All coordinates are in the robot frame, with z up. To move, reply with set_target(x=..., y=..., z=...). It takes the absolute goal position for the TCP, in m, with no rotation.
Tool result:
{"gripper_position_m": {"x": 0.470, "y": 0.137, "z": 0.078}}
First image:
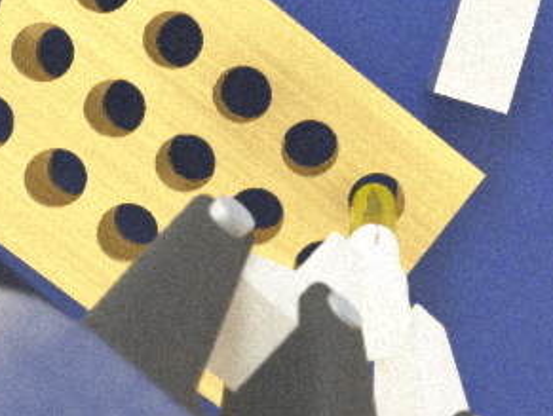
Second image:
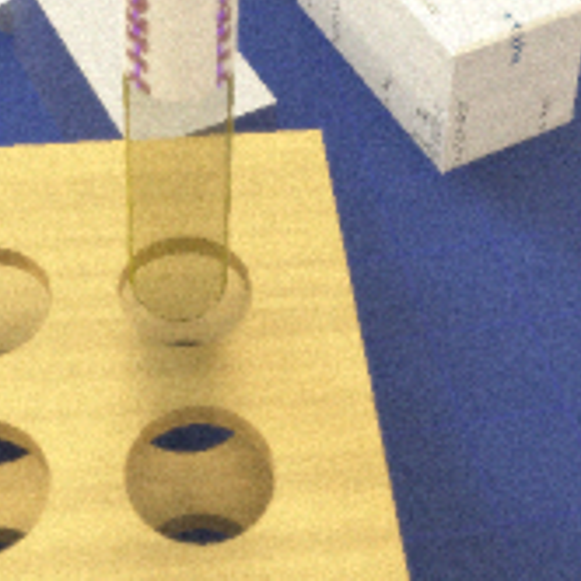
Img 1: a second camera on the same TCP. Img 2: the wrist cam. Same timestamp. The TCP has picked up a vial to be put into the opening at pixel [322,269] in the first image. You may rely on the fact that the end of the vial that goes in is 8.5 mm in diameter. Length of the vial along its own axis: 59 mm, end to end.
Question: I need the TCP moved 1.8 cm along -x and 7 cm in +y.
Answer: set_target(x=0.452, y=0.207, z=0.078)
